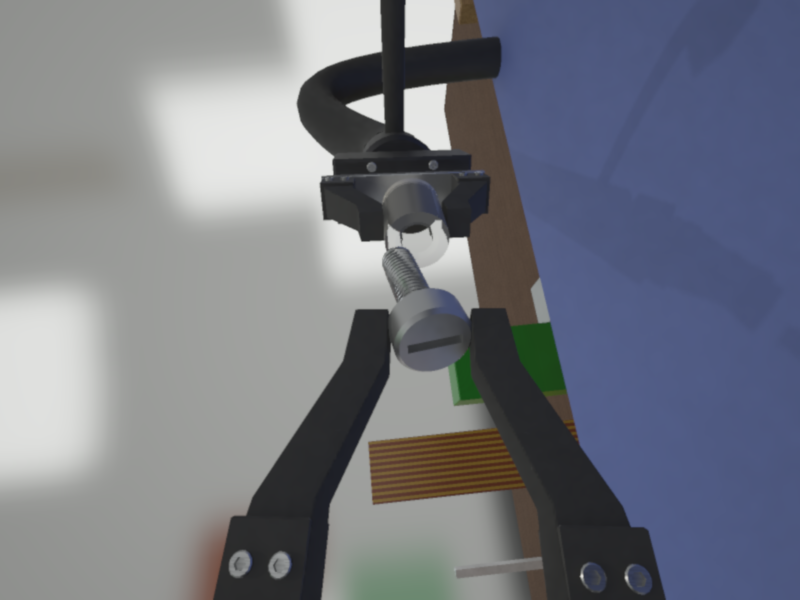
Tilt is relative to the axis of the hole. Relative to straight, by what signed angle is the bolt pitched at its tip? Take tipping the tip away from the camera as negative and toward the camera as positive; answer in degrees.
-3°
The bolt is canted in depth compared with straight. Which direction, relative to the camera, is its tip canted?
Away from the camera
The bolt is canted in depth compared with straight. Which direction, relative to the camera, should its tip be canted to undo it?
Toward the camera
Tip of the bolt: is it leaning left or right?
Left.
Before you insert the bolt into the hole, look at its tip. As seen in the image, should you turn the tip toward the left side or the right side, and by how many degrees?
The right side, 10 degrees
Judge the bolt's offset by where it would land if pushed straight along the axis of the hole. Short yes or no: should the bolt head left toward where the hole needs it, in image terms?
No
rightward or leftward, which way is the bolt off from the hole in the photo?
leftward
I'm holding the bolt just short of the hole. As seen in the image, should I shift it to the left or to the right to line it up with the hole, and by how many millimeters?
To the right, 9 mm
